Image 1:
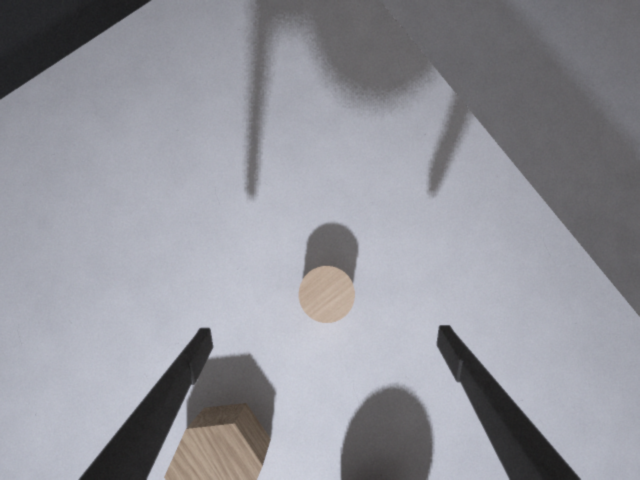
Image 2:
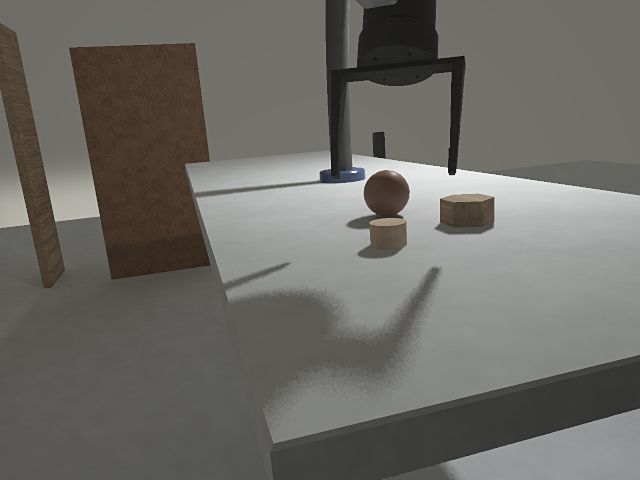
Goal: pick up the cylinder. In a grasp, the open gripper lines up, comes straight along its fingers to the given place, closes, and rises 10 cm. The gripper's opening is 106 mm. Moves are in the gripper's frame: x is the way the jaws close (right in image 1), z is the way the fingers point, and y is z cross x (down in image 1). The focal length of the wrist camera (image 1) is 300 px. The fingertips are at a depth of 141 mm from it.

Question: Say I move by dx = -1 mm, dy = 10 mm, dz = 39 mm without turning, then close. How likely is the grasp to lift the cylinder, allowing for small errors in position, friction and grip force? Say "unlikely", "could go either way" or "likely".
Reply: unlikely
